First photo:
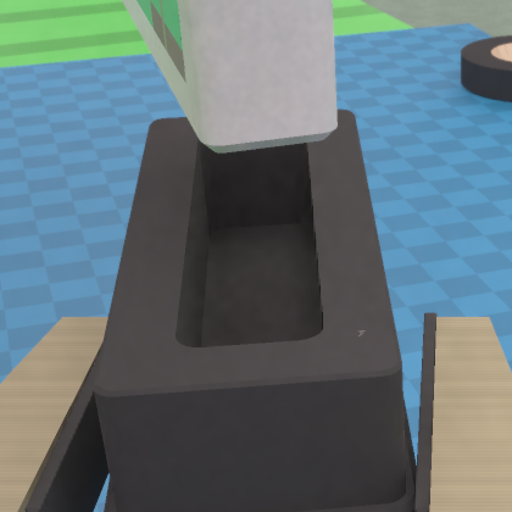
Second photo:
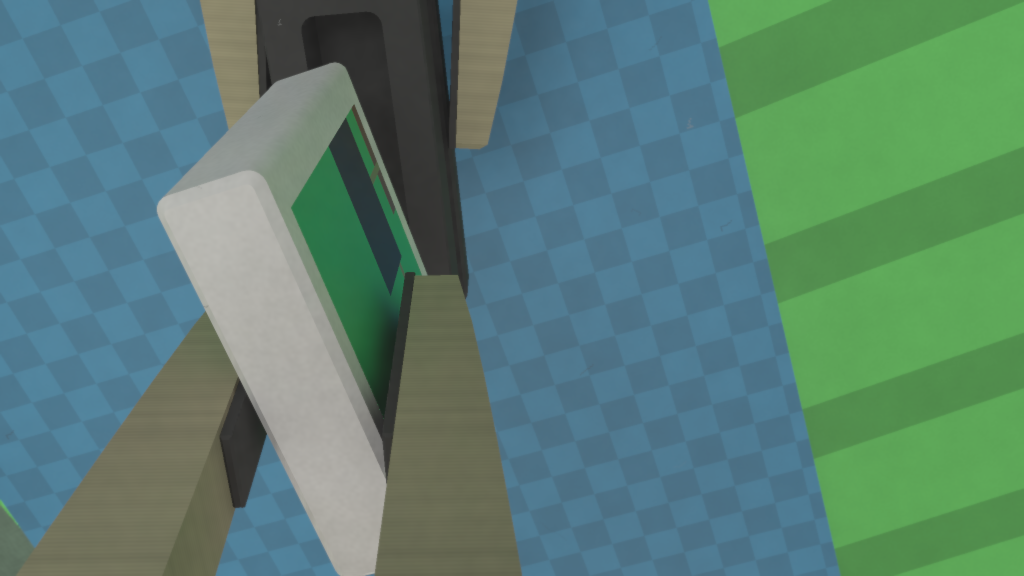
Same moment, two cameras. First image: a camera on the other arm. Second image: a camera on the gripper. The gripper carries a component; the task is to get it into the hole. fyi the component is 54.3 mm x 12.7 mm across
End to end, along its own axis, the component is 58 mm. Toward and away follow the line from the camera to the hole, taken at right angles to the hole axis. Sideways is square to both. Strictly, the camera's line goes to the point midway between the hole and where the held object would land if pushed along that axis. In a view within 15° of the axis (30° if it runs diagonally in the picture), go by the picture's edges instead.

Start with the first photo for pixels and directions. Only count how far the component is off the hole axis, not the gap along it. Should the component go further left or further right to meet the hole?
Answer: right
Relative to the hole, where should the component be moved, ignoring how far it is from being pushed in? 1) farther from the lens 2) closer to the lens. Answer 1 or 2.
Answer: 2
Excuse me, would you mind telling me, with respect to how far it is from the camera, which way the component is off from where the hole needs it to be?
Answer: Too far from the camera
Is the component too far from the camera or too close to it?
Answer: Too far from the camera, by 5 mm.
